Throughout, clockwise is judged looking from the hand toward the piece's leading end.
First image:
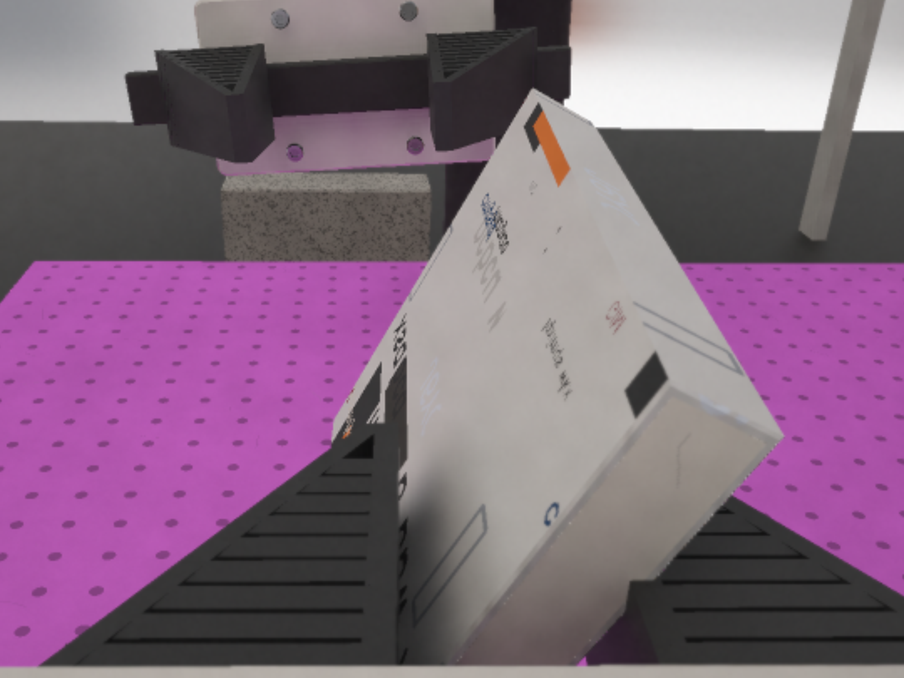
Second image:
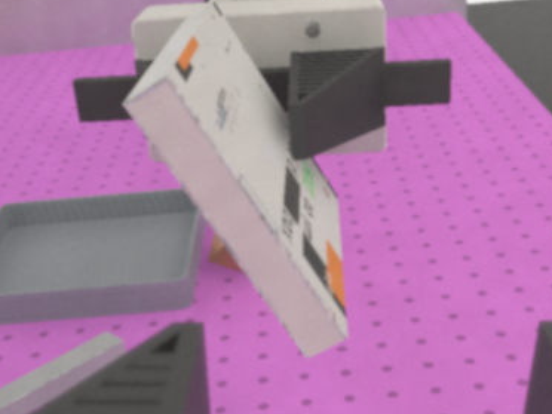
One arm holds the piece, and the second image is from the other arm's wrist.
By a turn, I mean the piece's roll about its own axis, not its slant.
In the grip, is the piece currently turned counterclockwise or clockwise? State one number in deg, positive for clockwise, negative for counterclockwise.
+29

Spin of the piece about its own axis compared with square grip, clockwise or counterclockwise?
Clockwise
